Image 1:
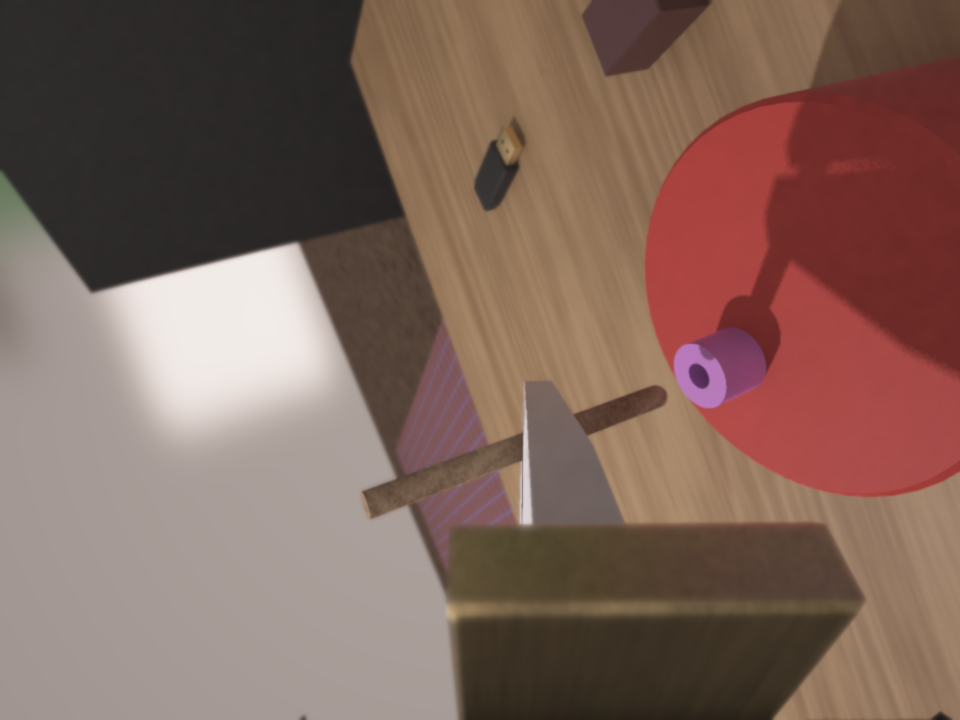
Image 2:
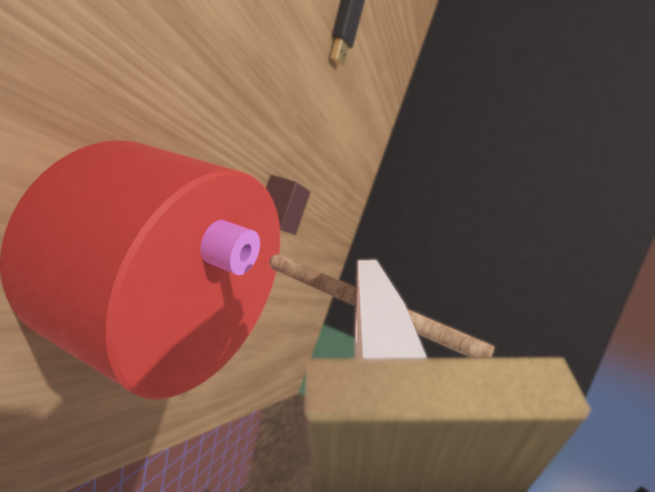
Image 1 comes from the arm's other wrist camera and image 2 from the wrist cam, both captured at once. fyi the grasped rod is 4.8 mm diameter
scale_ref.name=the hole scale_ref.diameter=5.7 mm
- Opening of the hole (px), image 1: [698, 376]
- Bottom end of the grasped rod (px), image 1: [664, 393]
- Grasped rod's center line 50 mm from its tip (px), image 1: [447, 475]
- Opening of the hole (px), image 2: [245, 252]
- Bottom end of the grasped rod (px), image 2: [270, 259]
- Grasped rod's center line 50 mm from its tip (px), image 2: [432, 330]
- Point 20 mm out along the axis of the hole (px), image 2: [301, 273]
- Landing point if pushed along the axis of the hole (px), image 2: [245, 250]
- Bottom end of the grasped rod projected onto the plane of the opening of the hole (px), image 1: [697, 378]

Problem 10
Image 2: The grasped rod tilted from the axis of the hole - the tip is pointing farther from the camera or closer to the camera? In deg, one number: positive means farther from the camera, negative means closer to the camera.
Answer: -3.2

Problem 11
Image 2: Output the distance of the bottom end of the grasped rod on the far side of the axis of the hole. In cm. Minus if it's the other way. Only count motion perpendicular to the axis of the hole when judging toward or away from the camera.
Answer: -0.1

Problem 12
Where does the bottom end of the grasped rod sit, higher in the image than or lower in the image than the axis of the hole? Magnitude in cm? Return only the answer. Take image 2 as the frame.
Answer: Higher, 0.1 cm

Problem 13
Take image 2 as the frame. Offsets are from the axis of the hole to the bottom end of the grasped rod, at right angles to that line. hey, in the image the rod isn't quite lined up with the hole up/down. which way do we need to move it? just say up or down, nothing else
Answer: down

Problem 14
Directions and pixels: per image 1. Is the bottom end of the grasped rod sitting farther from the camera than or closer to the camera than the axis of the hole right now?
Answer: Farther

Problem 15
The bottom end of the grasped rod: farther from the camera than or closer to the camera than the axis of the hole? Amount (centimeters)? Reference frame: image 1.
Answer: Farther, 0.1 cm
